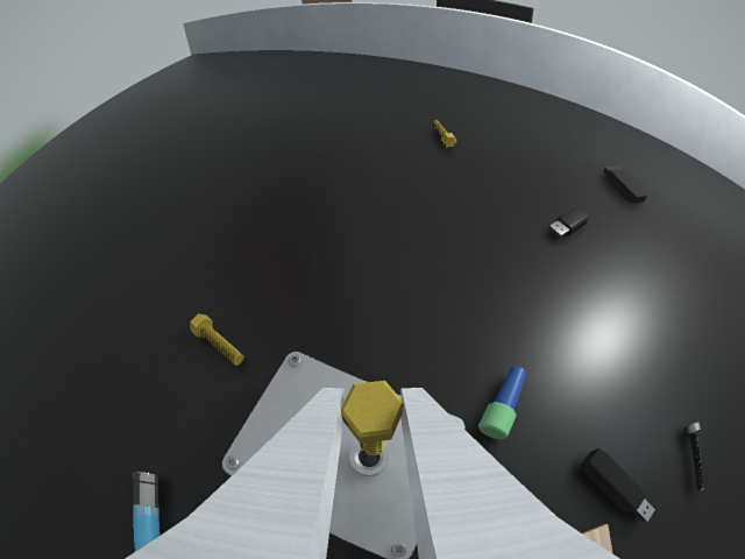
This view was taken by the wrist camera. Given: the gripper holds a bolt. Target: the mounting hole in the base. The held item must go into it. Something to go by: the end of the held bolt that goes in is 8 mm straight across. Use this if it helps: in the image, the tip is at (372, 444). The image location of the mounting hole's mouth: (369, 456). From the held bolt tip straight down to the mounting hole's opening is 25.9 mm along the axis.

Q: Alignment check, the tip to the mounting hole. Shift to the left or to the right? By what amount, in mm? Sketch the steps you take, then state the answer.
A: Tip at (372, 444), mounting hole at (369, 456)
Gap along the axis ≈ 25.9 mm
Pushed straight in, it lands at (375, 456)
Its miss has a component of 6.0 px to the right
Scale that way ≈ 2.54 px/mm
Offset = 6.0 / 2.54 = 2.4 mm
So: 2.4 mm left
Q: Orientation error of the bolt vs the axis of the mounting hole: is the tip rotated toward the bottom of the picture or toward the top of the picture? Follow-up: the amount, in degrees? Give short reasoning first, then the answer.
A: Tip at (372, 444)
30 mm back along its center line: (372, 421)
If it were straight, that would be at (367, 422)
The difference has a component of 0.5 px toward the top of the picture
At about 3.81 px/mm, that's 0.5 / 3.81 = 0.1 mm
Its rear end leans asin(0.1 / 30) = 0° that way
So: 0 deg
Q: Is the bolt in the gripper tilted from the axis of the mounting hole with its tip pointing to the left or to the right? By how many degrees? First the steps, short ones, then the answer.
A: Tip at (372, 444)
30 mm back along its center line: (372, 421)
If it were straight, that would be at (367, 422)
The difference has a component of 5.0 px to the right
At about 4.04 px/mm, that's 5.0 / 4.04 = 1.2 mm
Its rear end leans asin(1.2 / 30) = 2° that way, so its tip points to the left
So: 2 deg left
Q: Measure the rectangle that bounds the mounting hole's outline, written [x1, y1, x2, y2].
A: [358, 445, 380, 466]
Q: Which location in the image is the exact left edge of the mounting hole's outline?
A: (358, 456)
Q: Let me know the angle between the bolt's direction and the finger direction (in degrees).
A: 47
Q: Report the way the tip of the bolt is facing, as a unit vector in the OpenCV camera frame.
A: [0.00, 0.62, 0.78]
